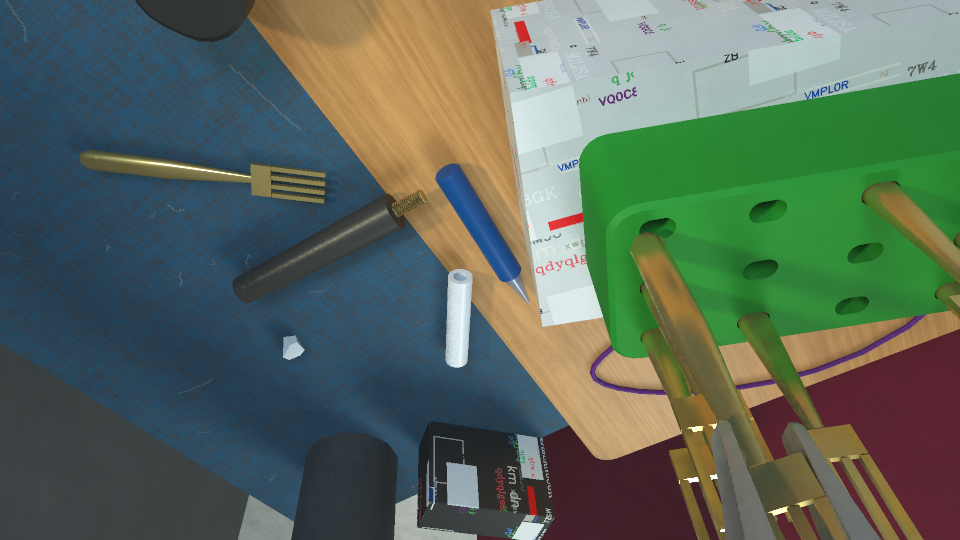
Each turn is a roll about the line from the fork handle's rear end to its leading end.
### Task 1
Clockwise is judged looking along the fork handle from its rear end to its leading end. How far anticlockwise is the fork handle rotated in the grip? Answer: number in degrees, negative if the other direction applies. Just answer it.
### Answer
26
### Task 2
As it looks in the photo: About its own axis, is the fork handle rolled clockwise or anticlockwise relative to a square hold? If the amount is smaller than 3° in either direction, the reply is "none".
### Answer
anticlockwise
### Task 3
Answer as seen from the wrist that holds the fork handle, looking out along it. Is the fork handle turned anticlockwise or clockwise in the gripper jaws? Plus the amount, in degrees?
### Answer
anticlockwise, 26°
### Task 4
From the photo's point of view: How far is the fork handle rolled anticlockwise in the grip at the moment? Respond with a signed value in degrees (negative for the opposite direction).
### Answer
26
